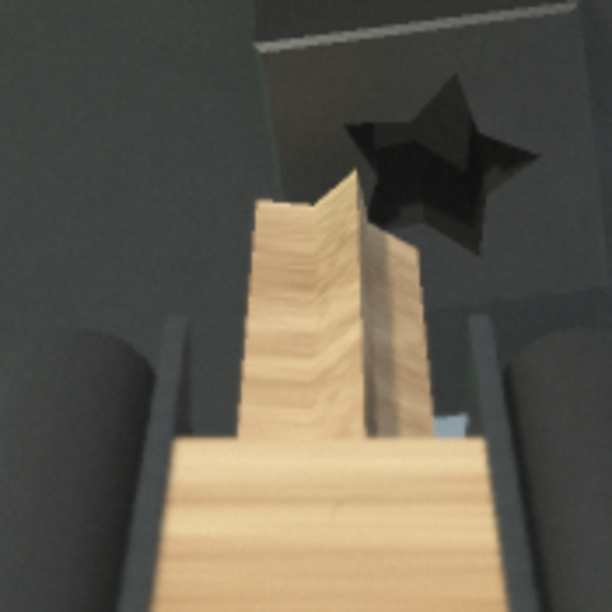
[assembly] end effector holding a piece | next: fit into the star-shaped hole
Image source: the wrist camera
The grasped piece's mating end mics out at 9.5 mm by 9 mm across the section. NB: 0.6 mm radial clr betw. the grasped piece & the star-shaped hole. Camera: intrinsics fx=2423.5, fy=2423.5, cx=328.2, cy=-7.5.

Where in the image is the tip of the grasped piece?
(328, 249)
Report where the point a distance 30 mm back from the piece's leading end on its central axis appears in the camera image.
(328, 499)
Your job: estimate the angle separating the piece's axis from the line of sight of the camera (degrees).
22 degrees
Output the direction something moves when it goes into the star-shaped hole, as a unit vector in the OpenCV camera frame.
[-0.01, -0.33, 0.95]
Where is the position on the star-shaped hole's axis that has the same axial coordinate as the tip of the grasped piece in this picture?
(440, 205)
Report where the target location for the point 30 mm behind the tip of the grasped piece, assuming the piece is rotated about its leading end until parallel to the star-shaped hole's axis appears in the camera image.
(336, 534)
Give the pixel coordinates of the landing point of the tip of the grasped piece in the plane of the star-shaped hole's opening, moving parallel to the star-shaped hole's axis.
(327, 212)
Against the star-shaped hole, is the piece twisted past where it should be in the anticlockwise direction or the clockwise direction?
clockwise
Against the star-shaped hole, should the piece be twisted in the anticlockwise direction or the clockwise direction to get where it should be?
anticlockwise
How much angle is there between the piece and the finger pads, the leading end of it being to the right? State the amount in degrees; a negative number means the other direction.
0
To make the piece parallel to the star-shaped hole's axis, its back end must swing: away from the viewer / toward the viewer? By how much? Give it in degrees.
Away, 3 degrees
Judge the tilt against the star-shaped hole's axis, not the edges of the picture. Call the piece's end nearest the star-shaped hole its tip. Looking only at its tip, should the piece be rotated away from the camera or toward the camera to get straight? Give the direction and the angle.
Toward the camera, 3°
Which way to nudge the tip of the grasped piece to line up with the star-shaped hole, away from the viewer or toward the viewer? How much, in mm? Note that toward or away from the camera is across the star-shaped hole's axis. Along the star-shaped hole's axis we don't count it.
Toward, 2 mm
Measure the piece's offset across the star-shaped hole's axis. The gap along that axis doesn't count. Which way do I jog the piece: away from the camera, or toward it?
toward
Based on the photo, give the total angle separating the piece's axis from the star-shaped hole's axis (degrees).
3 degrees
